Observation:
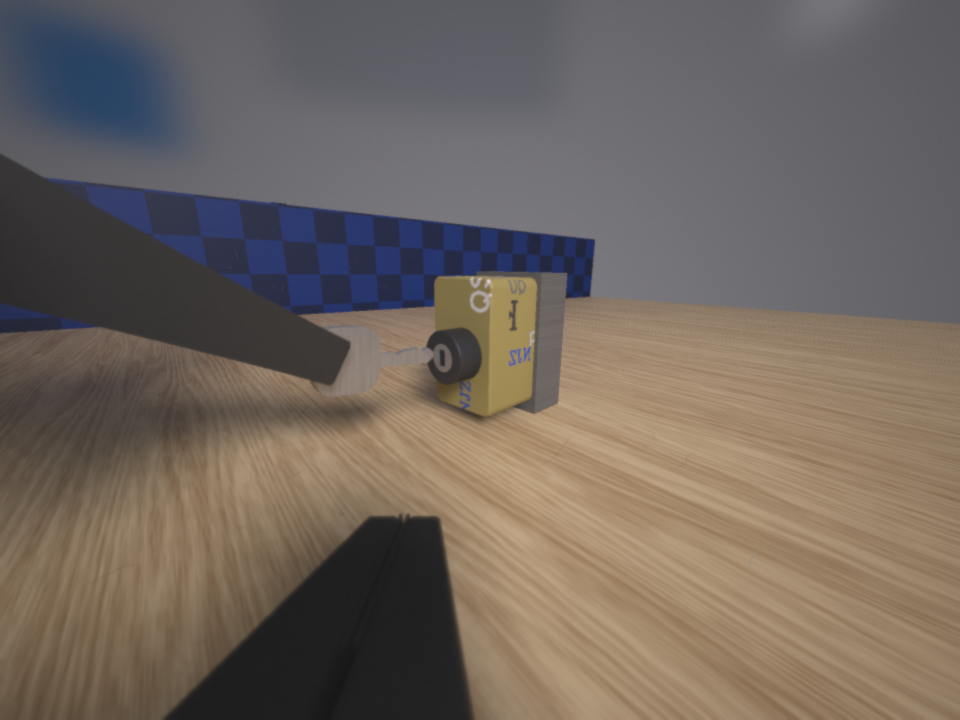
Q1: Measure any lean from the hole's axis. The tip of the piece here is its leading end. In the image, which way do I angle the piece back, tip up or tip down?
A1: Tip up
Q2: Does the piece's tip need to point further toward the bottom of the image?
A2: No
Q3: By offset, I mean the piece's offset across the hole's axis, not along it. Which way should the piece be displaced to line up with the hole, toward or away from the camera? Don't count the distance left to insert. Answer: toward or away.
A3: away
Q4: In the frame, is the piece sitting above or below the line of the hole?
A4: Above
